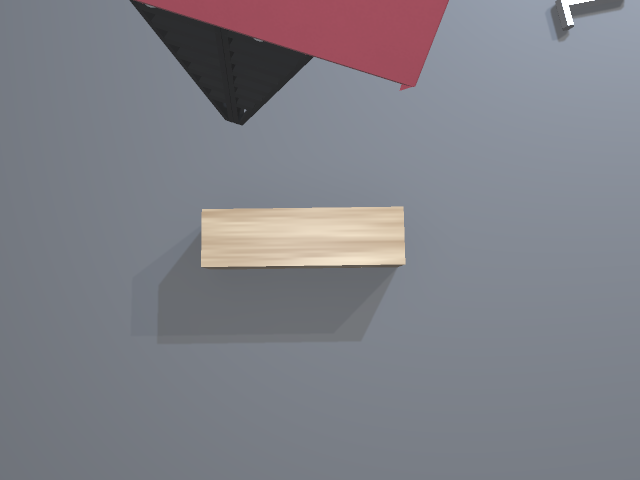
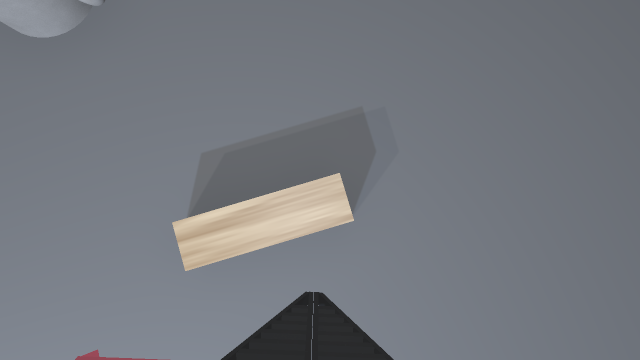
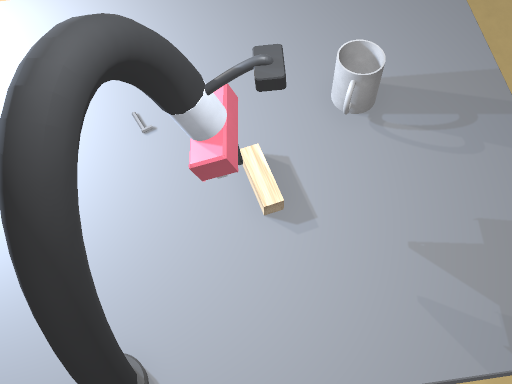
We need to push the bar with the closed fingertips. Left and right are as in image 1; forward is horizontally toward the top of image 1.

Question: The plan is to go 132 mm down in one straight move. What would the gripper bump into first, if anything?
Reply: The table
